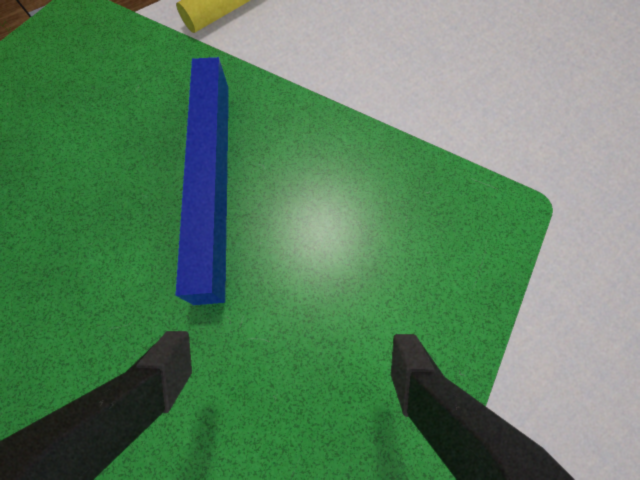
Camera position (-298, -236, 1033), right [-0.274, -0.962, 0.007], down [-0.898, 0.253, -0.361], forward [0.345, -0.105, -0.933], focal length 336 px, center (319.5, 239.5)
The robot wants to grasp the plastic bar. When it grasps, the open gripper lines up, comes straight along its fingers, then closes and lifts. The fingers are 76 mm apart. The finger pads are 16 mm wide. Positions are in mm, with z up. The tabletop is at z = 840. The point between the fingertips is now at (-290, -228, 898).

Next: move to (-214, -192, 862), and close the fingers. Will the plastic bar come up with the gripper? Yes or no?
Yes
